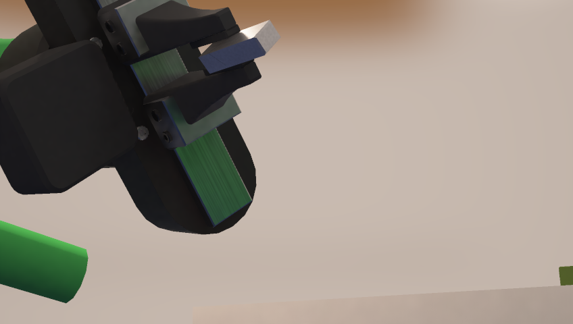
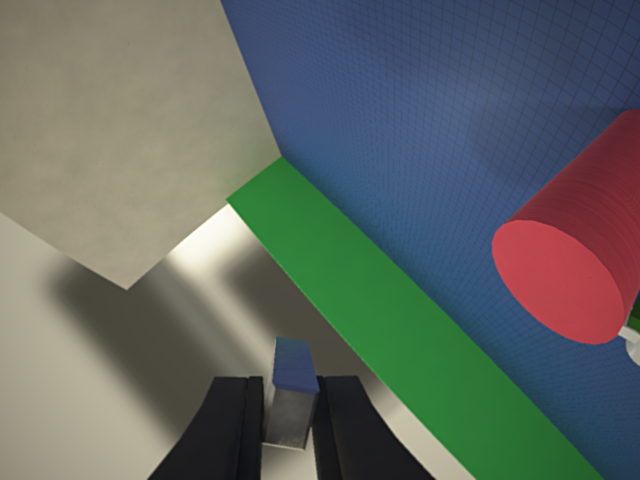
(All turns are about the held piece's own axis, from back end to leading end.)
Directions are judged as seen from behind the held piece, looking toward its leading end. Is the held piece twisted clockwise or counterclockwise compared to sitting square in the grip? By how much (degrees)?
12° clockwise
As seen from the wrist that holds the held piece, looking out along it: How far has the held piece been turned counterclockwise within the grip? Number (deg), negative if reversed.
-12
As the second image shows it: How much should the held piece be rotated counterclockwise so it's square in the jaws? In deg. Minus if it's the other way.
+12
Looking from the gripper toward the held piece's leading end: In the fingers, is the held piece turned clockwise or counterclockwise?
clockwise
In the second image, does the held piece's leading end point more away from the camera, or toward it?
away
